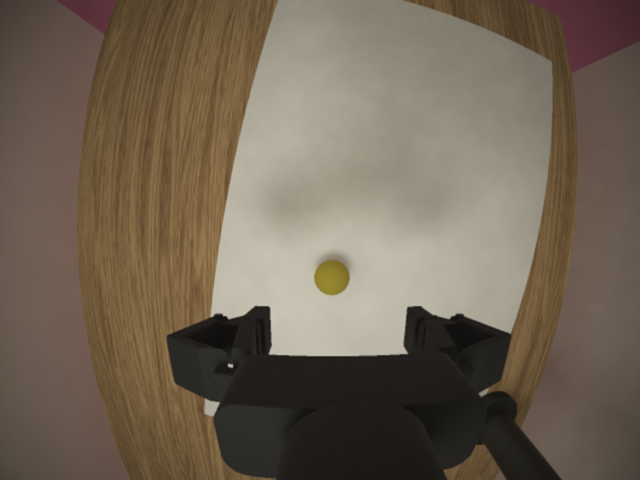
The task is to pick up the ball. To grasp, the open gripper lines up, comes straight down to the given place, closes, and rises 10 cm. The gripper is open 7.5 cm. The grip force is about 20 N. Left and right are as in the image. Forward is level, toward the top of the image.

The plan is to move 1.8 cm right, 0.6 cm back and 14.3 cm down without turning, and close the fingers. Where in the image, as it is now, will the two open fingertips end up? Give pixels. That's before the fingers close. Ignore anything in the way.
(312, 277) and (385, 278)

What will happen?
It's held firmly, and lifts cleanly.

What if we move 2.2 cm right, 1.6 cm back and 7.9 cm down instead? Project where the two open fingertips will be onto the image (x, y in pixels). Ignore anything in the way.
(314, 307) and (404, 306)

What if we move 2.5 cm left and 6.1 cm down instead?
(251, 294) and (351, 296)

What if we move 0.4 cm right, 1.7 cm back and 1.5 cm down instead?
(283, 343) and (403, 342)

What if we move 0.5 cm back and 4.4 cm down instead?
(281, 309) and (388, 309)
